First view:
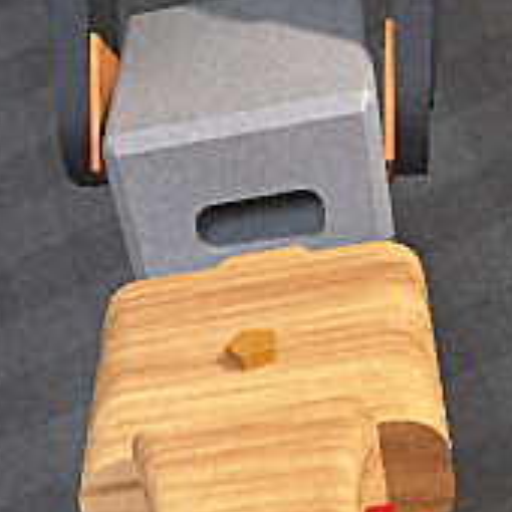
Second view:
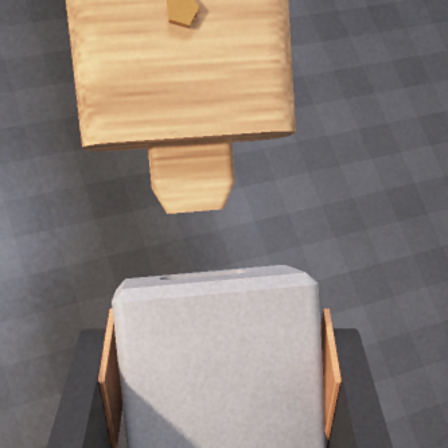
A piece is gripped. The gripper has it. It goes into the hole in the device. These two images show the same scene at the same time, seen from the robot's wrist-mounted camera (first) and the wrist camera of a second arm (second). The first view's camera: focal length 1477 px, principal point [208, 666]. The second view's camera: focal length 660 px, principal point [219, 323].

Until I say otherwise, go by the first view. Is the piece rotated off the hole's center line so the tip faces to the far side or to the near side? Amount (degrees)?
0 deg

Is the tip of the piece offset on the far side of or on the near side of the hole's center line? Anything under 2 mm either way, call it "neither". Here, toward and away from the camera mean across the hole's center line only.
neither
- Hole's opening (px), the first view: [260, 222]
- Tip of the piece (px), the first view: [265, 263]
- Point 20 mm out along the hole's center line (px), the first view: [259, 305]
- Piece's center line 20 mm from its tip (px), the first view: [265, 354]
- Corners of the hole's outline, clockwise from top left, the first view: [191, 208], [321, 185], [328, 235], [202, 257]
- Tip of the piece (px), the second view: [195, 211]
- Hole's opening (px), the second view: [204, 274]
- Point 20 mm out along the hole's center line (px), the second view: [195, 160]
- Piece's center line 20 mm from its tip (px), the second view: [185, 92]
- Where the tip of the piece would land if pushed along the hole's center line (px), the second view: [200, 275]
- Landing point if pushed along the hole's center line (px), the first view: [265, 218]
